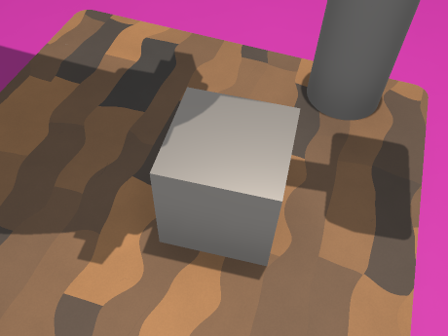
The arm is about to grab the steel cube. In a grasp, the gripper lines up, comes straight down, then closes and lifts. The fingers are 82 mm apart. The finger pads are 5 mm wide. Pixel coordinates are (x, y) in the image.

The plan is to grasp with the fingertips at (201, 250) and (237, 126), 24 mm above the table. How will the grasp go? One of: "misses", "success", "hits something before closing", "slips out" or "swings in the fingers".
success
